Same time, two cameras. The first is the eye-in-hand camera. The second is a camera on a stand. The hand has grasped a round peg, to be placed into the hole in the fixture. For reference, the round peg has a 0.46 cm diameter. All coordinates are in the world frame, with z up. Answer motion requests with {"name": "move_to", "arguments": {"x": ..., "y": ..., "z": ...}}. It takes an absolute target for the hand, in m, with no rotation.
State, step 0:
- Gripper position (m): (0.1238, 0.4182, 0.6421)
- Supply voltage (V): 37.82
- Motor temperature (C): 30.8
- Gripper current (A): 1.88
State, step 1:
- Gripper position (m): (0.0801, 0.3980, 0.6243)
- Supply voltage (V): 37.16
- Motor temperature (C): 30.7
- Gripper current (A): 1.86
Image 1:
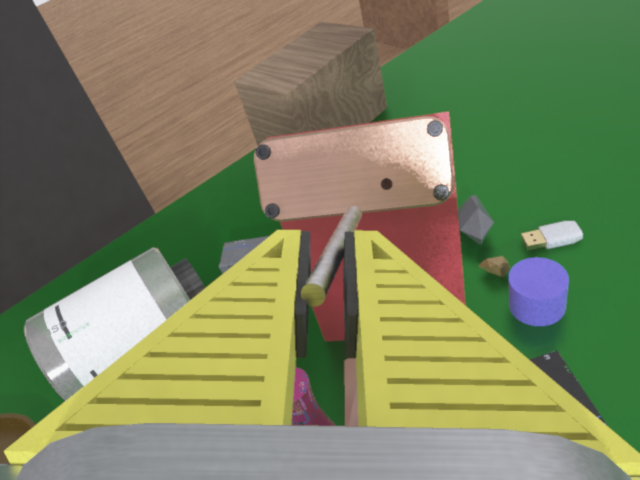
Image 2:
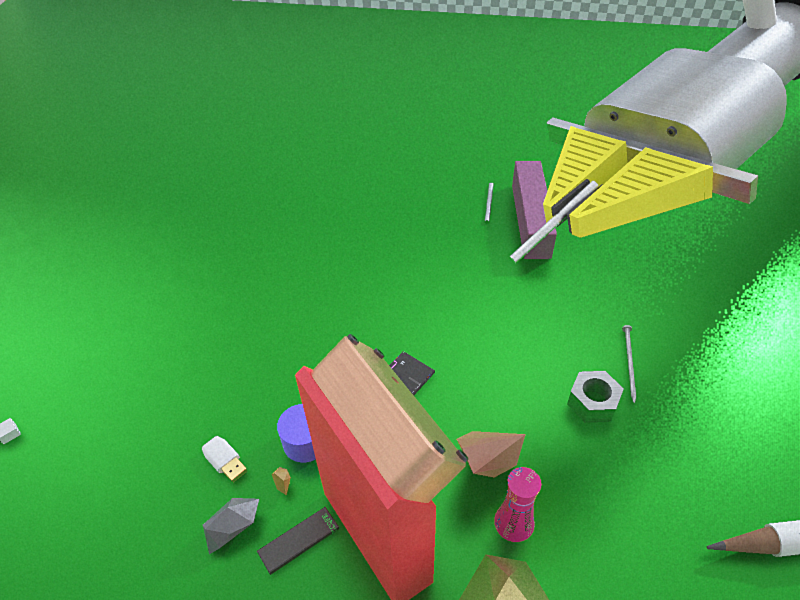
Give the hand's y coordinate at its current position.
0.3980
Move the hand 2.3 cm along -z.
{"name": "move_to", "arguments": {"x": 0.0801, "y": 0.3980, "z": 0.6013}}
